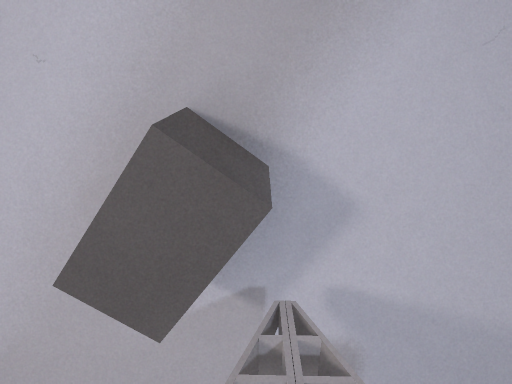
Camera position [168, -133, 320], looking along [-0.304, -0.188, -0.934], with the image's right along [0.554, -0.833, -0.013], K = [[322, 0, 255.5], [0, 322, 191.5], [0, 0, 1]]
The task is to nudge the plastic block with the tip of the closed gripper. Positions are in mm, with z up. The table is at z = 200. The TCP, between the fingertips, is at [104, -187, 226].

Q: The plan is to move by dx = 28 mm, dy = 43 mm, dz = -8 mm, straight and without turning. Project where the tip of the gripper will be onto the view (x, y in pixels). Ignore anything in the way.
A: [227, 184]

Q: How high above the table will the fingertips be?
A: 17 mm

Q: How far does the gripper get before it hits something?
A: About 24 mm

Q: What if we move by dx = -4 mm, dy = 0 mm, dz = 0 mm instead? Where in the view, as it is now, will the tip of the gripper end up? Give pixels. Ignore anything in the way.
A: [277, 320]

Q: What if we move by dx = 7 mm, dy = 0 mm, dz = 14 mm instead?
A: [300, 328]

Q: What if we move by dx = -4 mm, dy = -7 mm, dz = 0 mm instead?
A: [294, 328]

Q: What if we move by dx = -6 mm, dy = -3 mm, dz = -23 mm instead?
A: [278, 286]

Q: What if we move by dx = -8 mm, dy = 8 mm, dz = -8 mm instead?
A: [255, 303]
